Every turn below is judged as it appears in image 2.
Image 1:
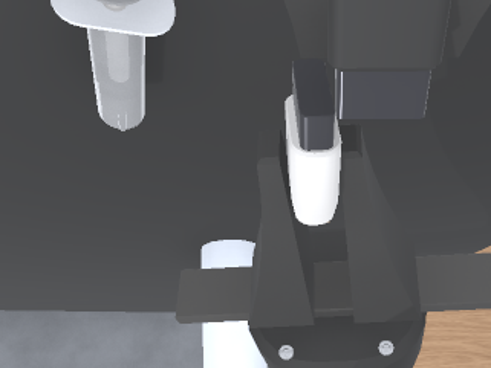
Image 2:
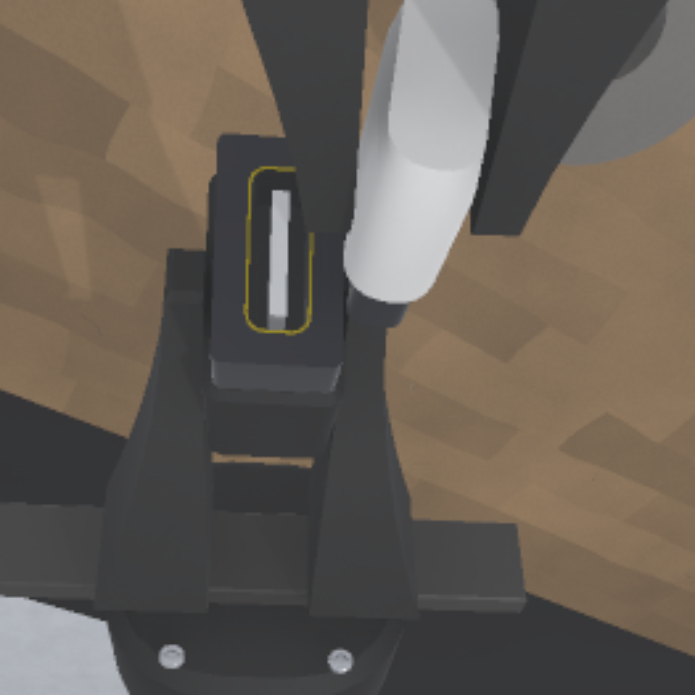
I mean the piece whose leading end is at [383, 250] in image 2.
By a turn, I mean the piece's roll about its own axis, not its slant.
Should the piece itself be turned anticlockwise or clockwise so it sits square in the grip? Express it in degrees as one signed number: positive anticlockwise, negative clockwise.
+7
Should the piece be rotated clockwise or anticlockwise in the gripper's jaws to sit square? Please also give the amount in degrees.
7 deg anticlockwise
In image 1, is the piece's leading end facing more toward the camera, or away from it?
toward
